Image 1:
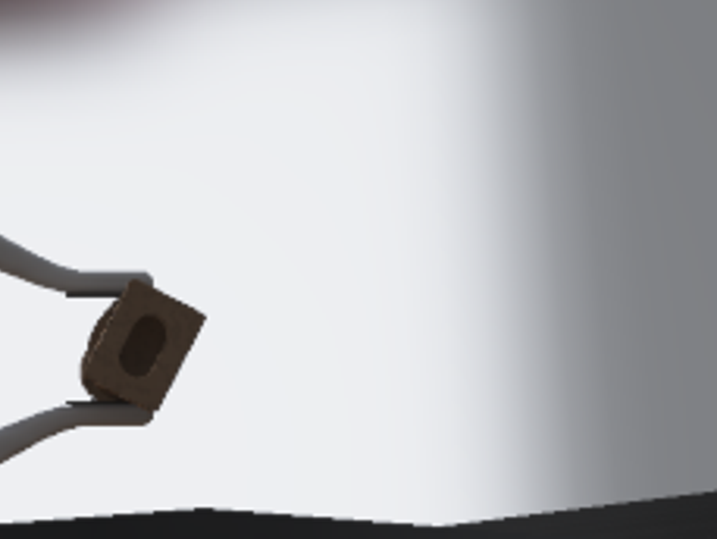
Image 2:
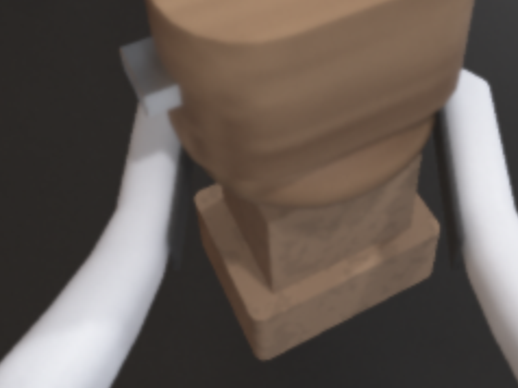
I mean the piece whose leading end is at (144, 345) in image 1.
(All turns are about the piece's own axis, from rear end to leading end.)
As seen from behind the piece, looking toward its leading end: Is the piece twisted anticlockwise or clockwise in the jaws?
anticlockwise
